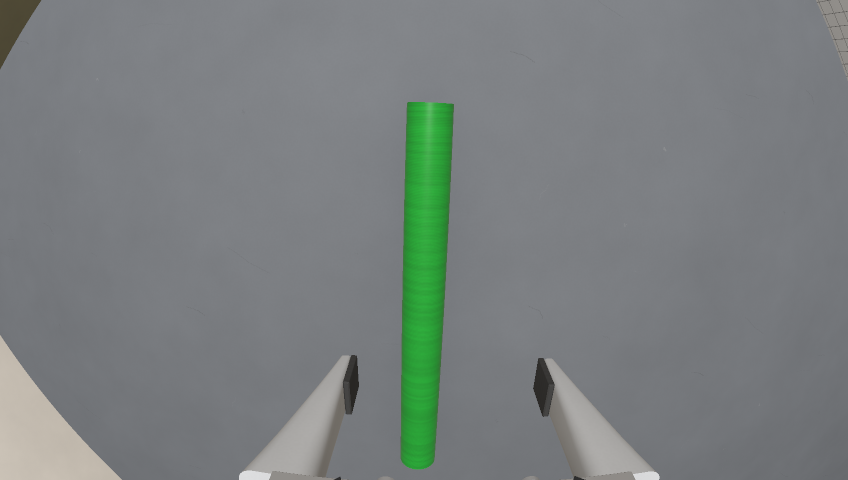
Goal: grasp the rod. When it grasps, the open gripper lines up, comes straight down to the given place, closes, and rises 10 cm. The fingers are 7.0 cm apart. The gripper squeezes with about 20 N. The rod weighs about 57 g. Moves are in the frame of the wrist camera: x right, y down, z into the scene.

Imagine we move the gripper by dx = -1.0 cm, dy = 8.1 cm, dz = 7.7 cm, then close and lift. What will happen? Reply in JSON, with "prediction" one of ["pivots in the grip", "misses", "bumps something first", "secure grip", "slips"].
{"prediction": "secure grip"}

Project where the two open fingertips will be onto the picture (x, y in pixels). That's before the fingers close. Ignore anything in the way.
(364, 456) and (479, 459)

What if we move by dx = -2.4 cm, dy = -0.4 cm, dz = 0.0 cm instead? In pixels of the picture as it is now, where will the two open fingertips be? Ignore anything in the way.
(299, 359) and (476, 366)

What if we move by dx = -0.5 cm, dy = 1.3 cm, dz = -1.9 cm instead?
(336, 418) and (531, 422)

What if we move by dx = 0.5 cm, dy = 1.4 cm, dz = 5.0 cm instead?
(384, 367) and (520, 369)

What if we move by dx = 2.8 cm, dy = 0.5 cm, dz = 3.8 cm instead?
(427, 358) and (569, 358)

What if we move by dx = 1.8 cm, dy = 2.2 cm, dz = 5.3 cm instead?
(408, 381) and (540, 381)

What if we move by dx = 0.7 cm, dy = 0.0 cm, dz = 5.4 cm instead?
(387, 339) and (522, 341)

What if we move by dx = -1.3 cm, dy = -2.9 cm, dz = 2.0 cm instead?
(334, 290) and (497, 295)

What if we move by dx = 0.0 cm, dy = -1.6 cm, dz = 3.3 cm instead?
(367, 316) and (519, 319)
